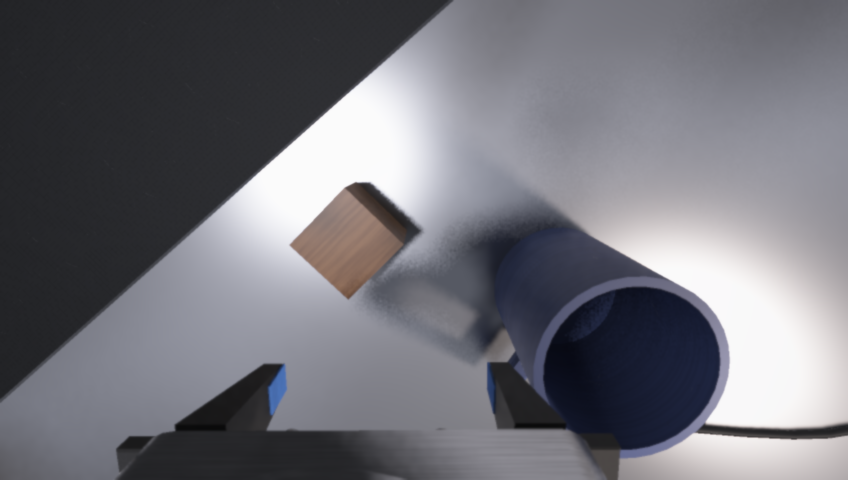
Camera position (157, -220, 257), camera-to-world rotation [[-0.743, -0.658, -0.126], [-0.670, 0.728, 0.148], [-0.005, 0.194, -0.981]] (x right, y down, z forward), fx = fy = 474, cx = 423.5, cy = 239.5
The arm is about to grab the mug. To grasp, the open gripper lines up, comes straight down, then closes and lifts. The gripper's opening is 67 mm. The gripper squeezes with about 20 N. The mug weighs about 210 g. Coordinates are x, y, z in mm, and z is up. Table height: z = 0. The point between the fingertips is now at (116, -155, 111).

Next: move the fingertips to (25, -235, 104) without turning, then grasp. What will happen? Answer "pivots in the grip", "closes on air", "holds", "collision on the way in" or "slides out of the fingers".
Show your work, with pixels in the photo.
Open fingertips: (640, 373) and (834, 372)
Their height above the table: 104 mm
Way in: clear.
Between the pads: nothing. They close 4 mm short of it.
Answer: closes on air
